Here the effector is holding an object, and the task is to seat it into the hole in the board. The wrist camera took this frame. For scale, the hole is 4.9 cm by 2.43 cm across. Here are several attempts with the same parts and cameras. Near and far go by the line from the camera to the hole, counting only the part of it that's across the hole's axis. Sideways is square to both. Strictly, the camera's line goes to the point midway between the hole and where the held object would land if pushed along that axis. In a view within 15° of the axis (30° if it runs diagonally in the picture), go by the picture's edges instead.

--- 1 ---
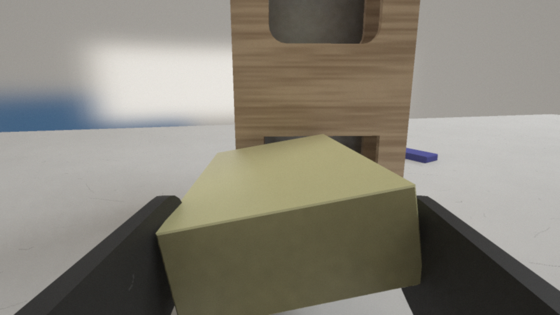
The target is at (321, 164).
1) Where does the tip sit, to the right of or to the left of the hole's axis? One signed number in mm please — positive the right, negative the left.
-18.6

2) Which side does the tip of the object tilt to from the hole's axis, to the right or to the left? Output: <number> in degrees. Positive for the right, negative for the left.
-3

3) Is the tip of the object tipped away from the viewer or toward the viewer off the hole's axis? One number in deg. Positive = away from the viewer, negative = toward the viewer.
+2

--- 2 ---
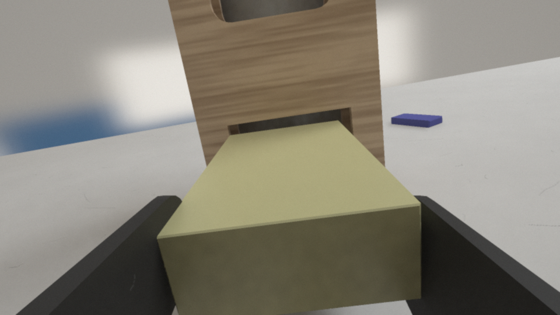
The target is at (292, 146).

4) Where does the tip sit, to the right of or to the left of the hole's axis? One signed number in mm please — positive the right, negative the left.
-2.6

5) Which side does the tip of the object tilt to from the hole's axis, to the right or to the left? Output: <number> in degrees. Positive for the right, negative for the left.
0

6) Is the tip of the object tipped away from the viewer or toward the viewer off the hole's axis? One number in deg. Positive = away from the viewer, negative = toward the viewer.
0

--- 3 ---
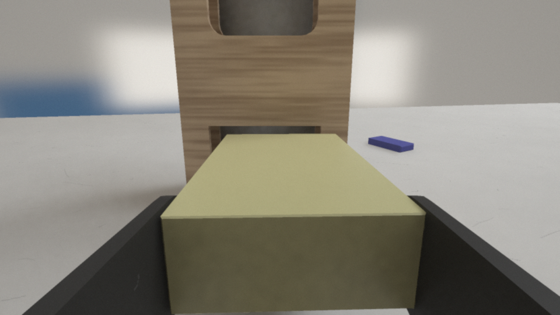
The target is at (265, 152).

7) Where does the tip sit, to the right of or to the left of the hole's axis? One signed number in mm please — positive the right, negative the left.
+7.0

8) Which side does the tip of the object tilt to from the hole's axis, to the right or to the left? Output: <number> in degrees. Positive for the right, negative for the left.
-2

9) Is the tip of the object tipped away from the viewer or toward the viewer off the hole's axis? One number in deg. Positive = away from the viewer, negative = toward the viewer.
+2

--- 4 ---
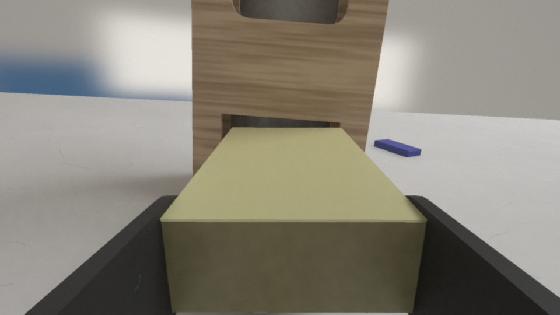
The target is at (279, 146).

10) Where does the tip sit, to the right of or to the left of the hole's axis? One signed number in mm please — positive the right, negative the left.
+3.1

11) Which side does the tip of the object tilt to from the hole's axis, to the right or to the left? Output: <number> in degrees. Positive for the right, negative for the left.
0

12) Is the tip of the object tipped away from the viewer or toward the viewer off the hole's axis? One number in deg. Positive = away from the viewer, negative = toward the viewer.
0

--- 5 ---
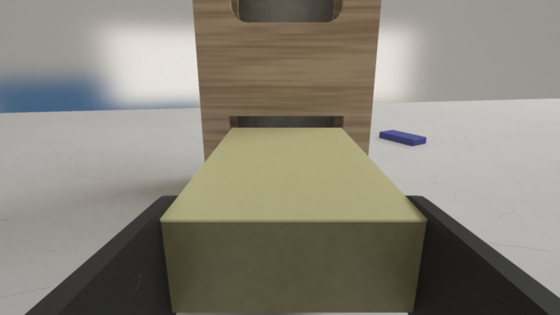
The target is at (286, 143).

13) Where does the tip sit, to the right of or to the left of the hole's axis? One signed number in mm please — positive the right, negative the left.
0.0

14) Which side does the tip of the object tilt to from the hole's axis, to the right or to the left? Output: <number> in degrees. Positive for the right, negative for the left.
0

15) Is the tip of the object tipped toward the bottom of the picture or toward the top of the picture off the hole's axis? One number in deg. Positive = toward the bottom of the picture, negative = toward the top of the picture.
0

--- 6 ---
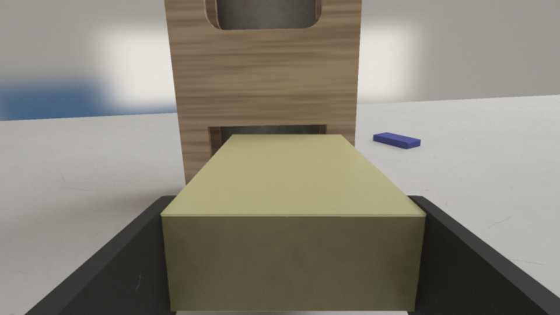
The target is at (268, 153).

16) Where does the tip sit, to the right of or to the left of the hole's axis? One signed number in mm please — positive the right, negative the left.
+7.7

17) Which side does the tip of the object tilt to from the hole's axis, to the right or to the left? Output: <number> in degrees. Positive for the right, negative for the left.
0

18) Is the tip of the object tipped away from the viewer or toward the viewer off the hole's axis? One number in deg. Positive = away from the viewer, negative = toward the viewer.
+3

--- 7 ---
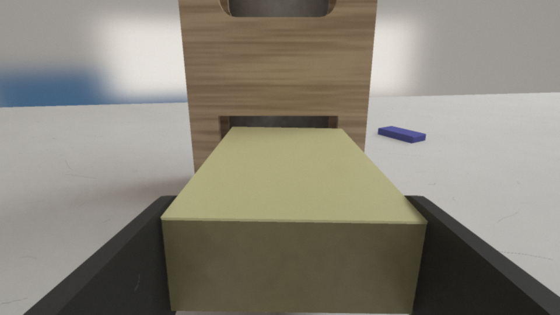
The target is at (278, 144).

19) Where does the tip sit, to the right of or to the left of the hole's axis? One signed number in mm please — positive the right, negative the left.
+3.4

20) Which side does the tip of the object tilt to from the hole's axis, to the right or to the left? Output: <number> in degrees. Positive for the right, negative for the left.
0

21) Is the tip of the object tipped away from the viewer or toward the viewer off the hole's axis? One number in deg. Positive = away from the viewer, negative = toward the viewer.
+1

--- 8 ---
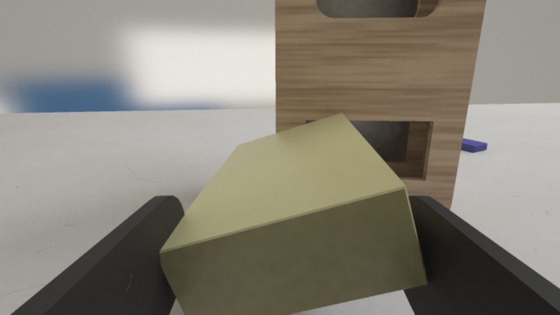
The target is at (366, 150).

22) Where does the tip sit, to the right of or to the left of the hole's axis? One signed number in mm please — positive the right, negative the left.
-26.4

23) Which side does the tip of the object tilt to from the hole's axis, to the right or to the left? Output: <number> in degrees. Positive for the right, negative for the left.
0

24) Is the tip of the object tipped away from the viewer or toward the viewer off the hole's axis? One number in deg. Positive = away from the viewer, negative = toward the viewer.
0
